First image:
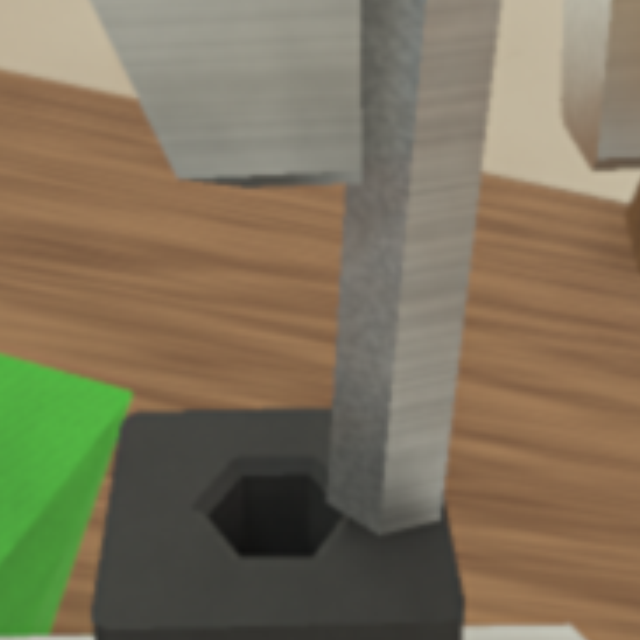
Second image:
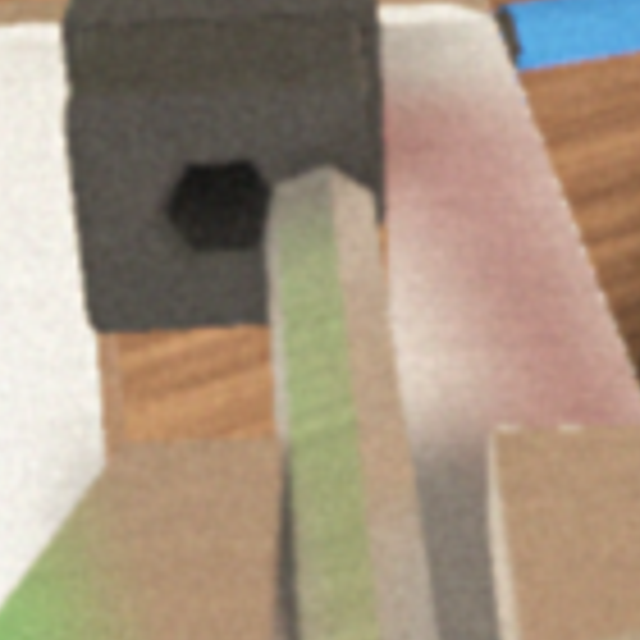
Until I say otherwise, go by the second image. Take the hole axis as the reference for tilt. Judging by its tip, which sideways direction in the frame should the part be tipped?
Right
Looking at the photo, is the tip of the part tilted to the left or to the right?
To the left.
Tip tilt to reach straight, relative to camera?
3° away from the camera.
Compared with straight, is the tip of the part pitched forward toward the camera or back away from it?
The tip is pitched forward toward the camera.
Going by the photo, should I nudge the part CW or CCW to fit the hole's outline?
Nudge it 18° CW.
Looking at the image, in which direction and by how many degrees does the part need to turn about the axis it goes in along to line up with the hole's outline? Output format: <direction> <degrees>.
clockwise 18
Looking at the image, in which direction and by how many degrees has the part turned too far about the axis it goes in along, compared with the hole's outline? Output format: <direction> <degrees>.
counterclockwise 18
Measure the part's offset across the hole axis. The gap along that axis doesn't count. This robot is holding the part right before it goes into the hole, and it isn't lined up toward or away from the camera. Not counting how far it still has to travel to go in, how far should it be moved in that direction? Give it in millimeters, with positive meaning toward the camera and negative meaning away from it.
-0.7 mm
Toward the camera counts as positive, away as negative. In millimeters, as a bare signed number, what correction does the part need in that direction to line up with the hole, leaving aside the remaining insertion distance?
-0.7
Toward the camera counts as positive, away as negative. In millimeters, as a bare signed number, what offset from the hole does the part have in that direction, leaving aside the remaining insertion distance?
0.7
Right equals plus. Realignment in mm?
-6.2 mm
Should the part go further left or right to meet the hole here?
left
